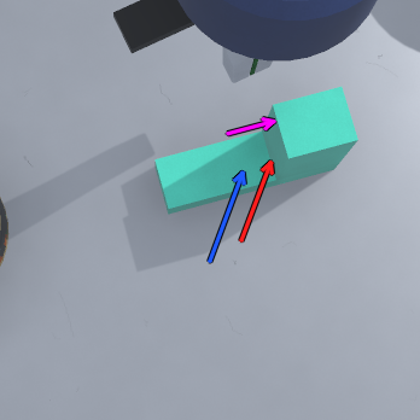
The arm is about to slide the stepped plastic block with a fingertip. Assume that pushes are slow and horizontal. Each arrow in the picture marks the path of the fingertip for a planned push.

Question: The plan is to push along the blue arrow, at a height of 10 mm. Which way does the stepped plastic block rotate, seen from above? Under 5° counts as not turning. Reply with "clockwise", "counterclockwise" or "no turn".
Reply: clockwise

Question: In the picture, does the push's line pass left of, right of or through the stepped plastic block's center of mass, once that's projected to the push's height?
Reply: Left of it

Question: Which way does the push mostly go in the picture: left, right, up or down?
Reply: up
